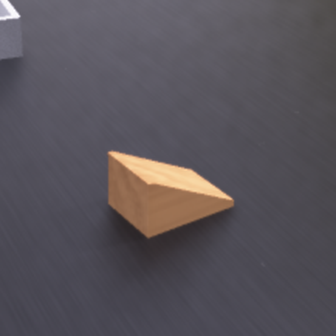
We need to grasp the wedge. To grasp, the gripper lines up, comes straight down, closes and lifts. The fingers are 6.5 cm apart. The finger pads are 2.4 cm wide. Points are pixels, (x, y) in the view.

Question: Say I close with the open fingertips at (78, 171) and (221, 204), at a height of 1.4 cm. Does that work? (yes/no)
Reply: no
